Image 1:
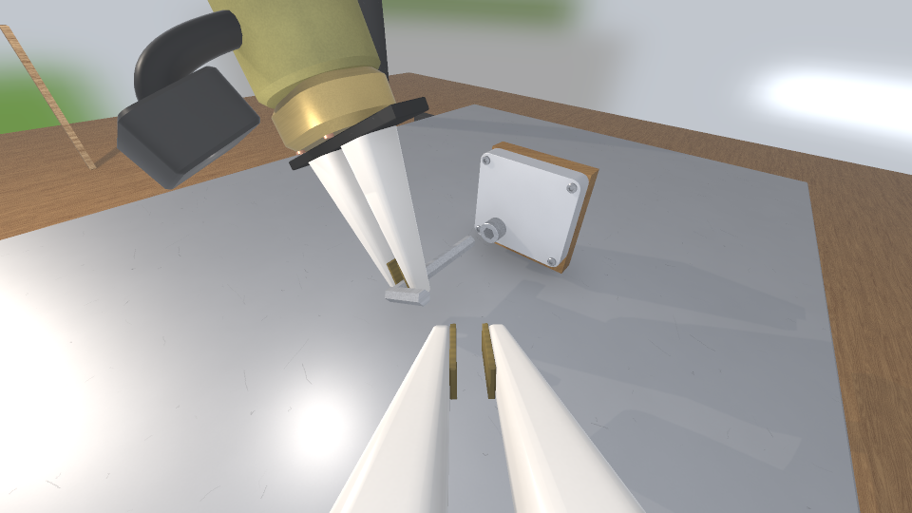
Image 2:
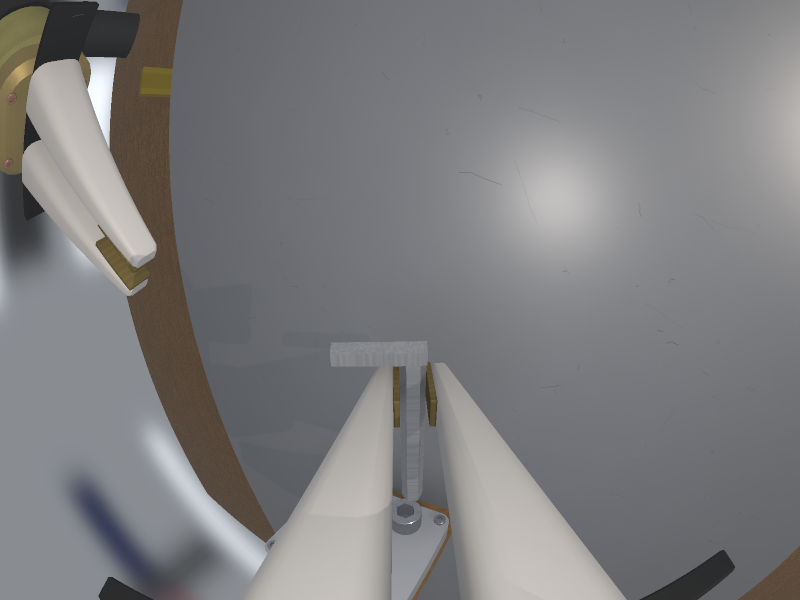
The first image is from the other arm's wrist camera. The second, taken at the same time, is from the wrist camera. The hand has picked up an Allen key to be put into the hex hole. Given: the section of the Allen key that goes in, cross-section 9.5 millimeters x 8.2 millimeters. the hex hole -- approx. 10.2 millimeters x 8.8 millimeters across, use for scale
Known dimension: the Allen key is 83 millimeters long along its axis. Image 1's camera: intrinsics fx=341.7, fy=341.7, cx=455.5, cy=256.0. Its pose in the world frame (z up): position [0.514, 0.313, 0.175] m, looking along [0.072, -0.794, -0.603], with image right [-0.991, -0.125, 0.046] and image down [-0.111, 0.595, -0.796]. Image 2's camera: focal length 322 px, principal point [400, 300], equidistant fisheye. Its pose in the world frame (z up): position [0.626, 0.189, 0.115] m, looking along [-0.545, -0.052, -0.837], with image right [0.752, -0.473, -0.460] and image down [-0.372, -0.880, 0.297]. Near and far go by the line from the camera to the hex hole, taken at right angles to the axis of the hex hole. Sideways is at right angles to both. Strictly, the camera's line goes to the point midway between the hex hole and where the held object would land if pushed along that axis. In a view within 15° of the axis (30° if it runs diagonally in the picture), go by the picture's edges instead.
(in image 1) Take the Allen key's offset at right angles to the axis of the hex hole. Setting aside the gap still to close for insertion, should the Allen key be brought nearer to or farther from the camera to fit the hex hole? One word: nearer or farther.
nearer
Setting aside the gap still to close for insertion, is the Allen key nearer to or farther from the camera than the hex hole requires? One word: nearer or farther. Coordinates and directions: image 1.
farther
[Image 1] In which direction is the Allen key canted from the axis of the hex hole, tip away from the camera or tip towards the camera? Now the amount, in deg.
0°
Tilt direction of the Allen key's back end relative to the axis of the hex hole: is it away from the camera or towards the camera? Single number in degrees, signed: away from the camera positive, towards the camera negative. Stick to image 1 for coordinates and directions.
0
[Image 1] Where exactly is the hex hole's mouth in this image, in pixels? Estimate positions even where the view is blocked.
[488, 233]
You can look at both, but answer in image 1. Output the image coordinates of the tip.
[470, 240]
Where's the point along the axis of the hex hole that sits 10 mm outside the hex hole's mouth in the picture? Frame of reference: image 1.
[481, 238]
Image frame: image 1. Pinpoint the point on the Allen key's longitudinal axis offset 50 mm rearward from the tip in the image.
[426, 272]
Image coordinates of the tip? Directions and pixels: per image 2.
[412, 494]
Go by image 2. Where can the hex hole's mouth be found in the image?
[405, 510]
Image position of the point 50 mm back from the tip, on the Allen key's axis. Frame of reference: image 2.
[412, 418]
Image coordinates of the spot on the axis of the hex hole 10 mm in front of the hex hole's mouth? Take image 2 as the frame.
[405, 500]
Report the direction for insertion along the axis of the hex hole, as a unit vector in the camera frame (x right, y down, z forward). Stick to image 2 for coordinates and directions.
[0.02, 0.95, 0.33]
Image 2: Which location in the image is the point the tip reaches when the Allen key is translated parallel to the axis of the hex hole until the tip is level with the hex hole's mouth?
[411, 514]
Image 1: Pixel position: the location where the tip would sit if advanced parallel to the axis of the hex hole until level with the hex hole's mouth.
[484, 230]
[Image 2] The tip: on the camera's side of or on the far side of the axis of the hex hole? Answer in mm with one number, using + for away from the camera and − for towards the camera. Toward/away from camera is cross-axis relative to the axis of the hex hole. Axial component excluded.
-3
